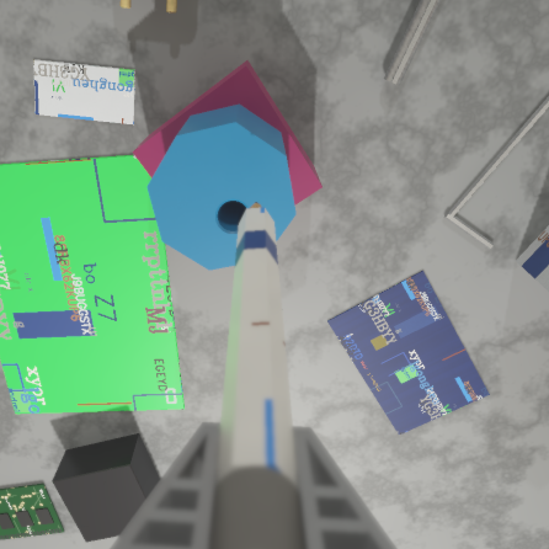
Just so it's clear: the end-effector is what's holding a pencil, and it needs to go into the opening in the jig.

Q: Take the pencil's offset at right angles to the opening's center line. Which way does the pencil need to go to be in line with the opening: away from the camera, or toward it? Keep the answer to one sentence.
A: It needs to go away from the camera.
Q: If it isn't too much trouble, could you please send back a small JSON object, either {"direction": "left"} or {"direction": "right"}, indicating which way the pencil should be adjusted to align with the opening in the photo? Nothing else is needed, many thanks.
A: {"direction": "left"}
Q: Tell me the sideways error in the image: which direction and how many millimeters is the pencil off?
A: Right, 7.3 mm
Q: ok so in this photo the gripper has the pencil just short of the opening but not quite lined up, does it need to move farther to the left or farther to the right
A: farther to the left
